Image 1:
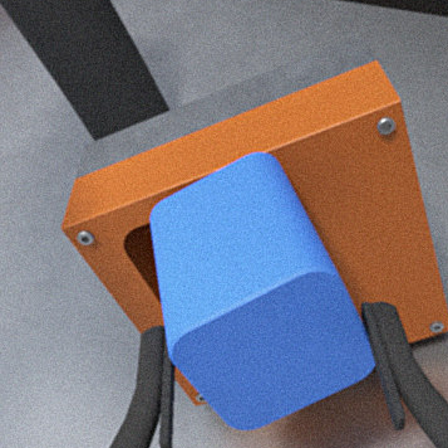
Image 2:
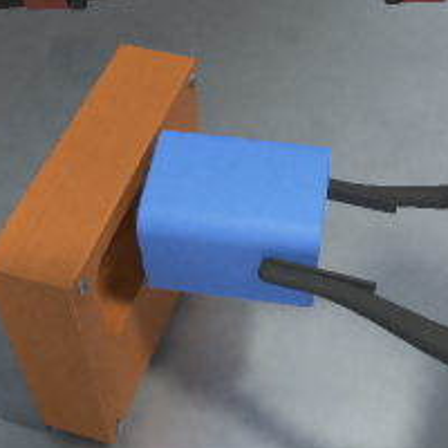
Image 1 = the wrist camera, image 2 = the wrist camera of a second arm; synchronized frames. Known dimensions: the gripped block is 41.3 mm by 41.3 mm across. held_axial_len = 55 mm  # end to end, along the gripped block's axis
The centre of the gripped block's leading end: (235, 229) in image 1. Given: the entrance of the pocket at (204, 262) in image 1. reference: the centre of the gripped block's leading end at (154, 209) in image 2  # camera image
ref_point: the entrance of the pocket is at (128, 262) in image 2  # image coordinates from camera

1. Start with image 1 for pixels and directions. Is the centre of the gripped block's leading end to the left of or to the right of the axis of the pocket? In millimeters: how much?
10.1 mm right
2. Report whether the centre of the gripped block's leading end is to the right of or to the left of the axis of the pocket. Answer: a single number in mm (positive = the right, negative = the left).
10.1
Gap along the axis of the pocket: 4.5 mm
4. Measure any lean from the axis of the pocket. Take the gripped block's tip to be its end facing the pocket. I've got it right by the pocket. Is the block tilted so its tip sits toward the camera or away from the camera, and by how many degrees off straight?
Tip away from the camera, 3°
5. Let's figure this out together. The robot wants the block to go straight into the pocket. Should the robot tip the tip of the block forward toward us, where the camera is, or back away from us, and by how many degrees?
Forward toward us, 3 degrees.
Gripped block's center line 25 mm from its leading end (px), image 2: (229, 218)
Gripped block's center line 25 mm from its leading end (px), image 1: (252, 279)
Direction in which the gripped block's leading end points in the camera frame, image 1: [-0.21, -0.61, 0.77]
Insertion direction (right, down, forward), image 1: [-0.07, -0.66, 0.75]
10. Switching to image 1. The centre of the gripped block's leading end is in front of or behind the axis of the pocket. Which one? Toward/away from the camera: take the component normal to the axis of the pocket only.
In front
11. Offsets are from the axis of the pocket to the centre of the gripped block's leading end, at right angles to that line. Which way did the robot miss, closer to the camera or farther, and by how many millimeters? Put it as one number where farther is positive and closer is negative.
-16.1 mm
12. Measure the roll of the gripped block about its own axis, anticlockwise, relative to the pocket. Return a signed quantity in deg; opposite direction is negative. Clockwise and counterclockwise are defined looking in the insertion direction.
4
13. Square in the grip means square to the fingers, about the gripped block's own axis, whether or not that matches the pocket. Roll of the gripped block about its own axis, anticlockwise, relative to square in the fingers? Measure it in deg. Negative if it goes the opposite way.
20
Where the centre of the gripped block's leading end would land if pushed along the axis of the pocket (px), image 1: (234, 220)
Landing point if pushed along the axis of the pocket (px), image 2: (142, 206)
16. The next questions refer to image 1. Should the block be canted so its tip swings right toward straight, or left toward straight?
Right
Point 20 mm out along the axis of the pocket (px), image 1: (205, 304)
